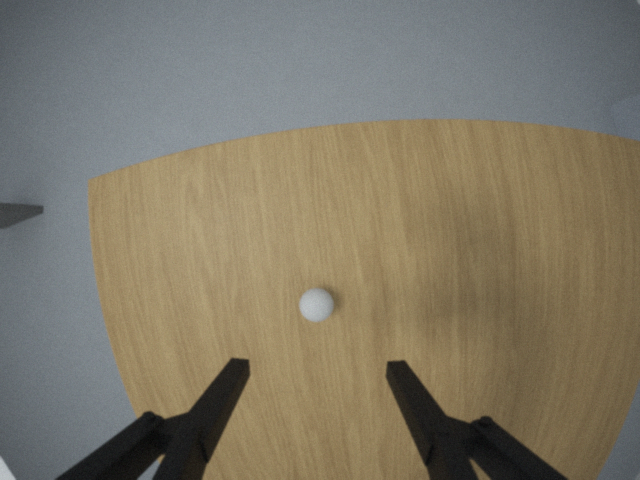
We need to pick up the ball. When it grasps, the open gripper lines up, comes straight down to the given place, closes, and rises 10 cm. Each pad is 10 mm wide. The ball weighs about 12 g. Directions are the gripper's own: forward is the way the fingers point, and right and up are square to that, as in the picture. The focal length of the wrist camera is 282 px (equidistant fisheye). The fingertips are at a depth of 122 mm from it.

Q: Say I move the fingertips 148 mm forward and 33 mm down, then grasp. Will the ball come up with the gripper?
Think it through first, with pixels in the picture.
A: Open fingertips: (286, 328) and (351, 329)
Their height above the table: 21 mm
Way in: clear.
Between the pads: nothing. They close 3 mm to the side of it.
Answer: No

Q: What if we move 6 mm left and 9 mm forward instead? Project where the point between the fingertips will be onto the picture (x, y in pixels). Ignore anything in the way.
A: (305, 362)

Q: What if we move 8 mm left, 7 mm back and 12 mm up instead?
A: (300, 353)

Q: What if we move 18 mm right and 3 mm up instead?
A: (355, 364)

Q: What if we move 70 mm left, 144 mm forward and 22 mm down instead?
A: (248, 318)

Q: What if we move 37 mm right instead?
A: (394, 369)

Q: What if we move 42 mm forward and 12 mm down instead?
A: (318, 356)

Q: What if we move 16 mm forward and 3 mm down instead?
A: (318, 362)
